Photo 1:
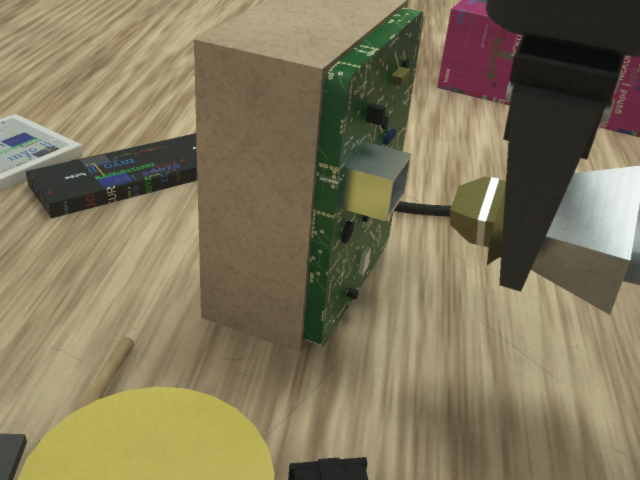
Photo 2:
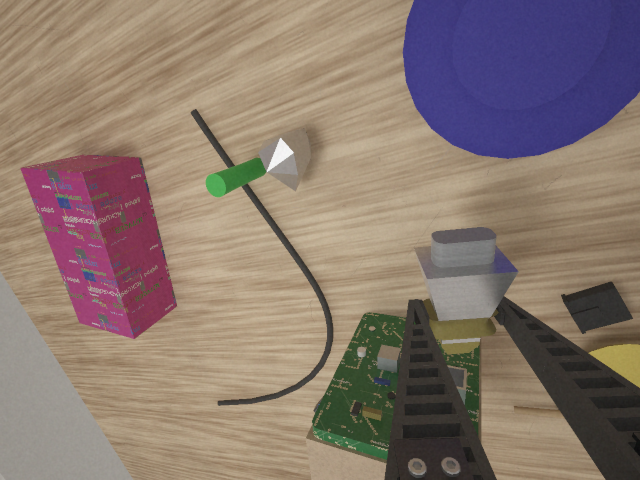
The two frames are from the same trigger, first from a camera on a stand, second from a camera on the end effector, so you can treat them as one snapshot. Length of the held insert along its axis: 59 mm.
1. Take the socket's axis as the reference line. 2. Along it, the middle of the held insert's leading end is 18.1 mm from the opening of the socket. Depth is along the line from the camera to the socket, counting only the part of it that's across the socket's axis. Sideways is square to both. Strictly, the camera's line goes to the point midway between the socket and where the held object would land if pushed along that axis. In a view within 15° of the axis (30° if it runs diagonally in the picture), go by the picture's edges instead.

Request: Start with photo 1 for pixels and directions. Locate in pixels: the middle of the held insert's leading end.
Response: (454,205)

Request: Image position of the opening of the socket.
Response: (399,187)

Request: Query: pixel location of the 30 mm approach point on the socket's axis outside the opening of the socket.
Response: (495,213)

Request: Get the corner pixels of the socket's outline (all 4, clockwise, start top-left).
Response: (409,158), (404,191), (388,215), (393,182)

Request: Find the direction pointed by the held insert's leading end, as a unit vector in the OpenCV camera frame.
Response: [-0.93, -0.22, 0.31]

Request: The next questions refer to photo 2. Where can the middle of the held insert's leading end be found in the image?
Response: (455,348)

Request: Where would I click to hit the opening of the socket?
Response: (445,375)

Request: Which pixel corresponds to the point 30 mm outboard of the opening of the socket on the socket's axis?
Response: (449,324)

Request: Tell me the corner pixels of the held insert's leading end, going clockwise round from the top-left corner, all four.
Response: (443,343), (464,342), (468,352), (447,354)

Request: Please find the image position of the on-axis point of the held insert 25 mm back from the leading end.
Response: (458,304)

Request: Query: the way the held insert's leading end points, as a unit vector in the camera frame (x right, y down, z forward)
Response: [0.12, 0.89, 0.44]

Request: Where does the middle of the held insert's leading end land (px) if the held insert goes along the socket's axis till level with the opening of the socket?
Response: (453,378)

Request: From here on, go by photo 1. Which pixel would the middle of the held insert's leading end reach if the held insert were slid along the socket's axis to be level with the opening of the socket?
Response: (395,189)

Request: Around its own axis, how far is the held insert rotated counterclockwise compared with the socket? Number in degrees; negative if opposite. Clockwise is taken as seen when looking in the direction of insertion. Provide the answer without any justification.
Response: 20

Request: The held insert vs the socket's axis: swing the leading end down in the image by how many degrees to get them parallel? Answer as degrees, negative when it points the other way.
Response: -4

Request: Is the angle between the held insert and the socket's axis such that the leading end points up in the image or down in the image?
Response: Down

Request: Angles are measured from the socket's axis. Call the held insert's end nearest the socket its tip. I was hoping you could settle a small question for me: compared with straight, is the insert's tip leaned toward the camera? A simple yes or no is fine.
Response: No

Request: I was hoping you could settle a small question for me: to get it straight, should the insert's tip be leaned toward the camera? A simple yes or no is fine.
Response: Yes

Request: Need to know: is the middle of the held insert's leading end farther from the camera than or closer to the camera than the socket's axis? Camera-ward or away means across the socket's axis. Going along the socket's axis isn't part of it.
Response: Closer

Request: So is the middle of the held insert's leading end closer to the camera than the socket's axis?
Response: Yes

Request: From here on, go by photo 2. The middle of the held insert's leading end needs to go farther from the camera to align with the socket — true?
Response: Yes

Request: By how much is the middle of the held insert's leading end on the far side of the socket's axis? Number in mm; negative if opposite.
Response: -1.1
